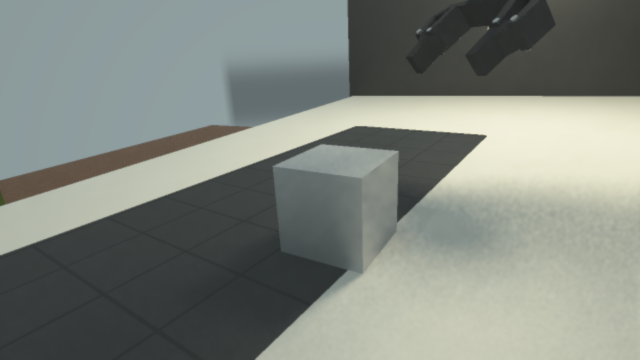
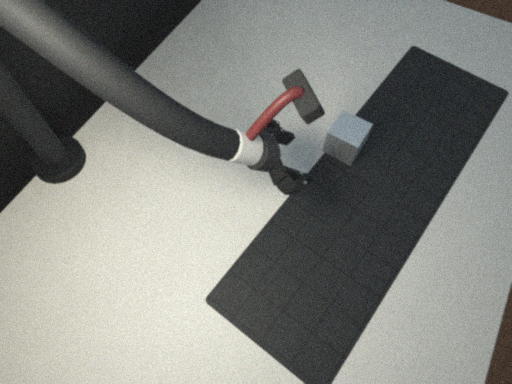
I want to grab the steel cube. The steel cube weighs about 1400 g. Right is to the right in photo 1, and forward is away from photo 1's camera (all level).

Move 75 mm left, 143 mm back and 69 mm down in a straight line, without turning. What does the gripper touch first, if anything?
The steel cube
